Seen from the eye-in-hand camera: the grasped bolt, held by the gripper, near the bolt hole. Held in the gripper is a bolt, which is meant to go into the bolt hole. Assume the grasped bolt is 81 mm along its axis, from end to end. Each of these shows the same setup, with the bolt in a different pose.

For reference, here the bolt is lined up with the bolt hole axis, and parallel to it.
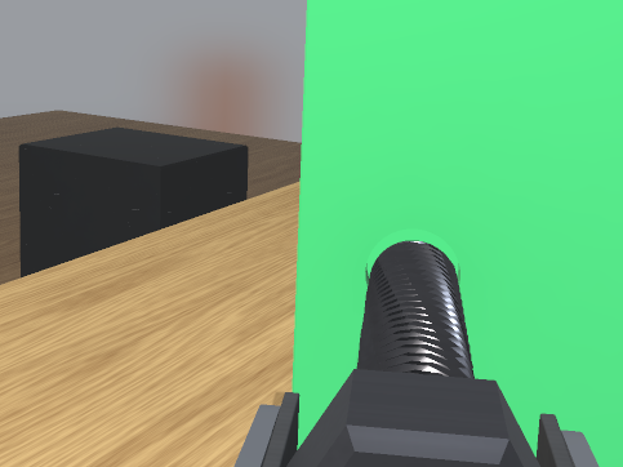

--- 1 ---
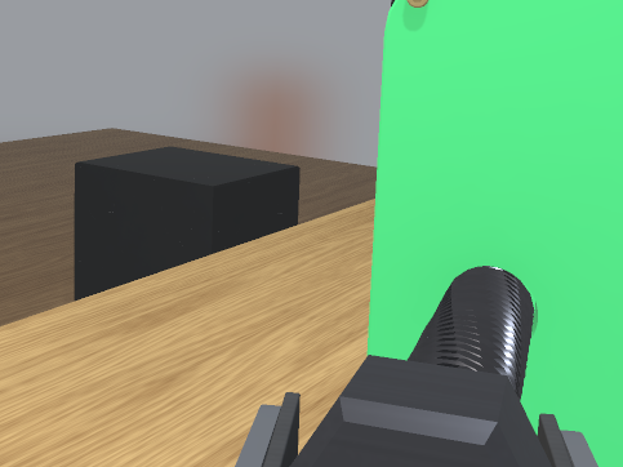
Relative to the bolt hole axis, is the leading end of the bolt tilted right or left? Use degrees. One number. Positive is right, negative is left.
7
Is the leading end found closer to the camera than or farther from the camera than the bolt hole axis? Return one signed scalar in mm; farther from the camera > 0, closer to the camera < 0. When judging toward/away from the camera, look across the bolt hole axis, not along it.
-2
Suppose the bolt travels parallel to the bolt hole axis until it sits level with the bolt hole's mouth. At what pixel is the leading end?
[488, 304]
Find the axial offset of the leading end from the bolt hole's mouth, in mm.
2 mm

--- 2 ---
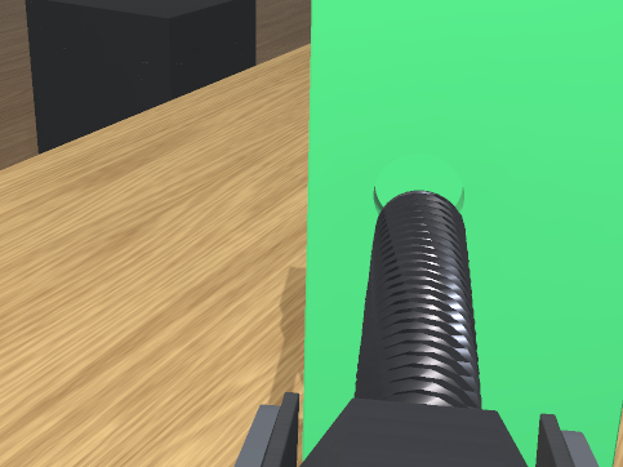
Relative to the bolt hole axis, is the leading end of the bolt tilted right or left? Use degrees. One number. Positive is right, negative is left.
0
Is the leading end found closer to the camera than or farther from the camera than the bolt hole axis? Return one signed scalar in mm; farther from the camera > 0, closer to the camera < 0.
0
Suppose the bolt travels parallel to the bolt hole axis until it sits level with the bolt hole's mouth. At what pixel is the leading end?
[419, 196]
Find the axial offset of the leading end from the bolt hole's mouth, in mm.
15 mm

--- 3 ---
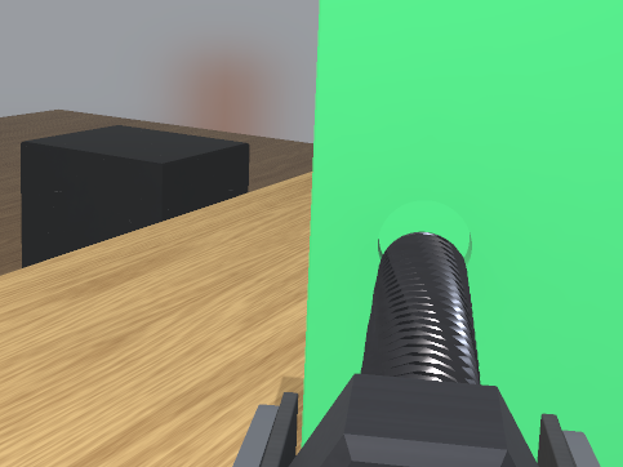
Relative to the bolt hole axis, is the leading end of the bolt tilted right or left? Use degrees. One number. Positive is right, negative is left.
1
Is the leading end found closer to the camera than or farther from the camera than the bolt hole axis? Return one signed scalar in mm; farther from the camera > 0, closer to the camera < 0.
3
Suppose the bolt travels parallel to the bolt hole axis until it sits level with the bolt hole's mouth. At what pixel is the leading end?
[421, 261]
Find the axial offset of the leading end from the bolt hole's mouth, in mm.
7 mm

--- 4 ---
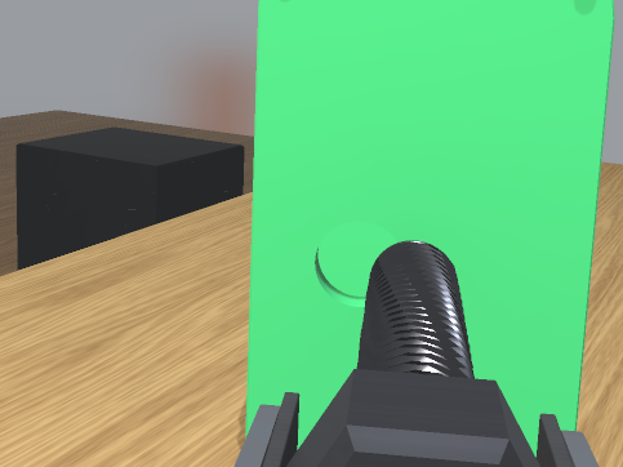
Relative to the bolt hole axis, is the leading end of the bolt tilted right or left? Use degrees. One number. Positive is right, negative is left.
0
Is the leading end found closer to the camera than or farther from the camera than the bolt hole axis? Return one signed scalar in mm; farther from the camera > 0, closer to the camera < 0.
-2
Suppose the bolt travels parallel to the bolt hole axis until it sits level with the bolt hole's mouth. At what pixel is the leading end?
[412, 260]
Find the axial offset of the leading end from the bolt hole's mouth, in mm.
13 mm

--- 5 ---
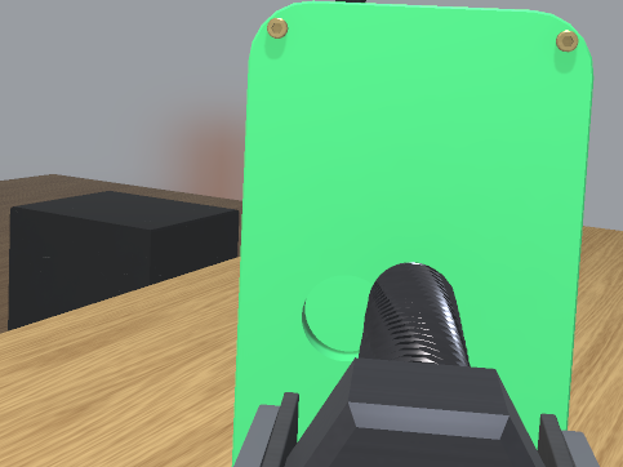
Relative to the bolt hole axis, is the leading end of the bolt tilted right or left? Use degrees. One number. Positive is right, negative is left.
0
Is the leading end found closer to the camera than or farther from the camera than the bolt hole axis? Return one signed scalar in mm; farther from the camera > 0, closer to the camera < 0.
-8
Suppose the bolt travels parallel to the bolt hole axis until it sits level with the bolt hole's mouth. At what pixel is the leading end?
[410, 285]
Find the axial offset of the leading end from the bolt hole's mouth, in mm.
13 mm
